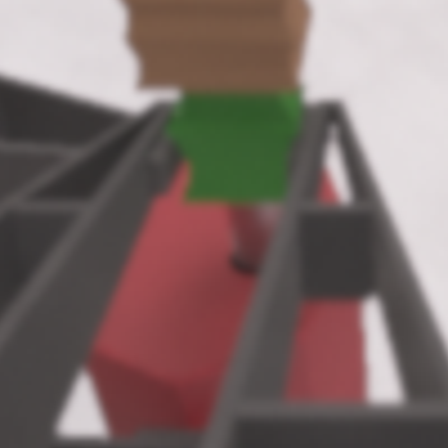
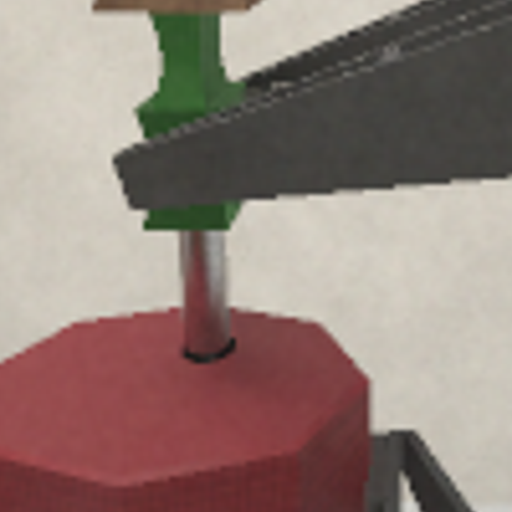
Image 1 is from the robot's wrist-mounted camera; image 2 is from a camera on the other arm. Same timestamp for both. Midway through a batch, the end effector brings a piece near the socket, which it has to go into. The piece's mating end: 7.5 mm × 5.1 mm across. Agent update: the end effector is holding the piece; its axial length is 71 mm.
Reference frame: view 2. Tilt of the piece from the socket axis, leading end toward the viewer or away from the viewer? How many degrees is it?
0°
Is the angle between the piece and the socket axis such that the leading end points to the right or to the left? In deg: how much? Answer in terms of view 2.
0°
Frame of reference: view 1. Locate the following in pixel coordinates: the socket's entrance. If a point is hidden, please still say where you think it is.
[258, 257]
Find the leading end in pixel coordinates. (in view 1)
[261, 254]
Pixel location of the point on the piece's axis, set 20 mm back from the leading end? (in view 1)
[245, 155]
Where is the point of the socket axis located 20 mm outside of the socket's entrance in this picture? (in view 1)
[243, 159]
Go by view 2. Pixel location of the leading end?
[207, 341]
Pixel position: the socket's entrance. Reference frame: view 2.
[208, 347]
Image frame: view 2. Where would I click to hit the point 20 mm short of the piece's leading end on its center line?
[198, 172]
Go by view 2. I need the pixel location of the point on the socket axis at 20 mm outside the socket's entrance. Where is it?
[198, 178]
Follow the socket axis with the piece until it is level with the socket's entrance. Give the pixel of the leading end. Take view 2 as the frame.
[208, 345]
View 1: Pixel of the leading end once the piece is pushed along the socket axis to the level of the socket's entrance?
[261, 256]
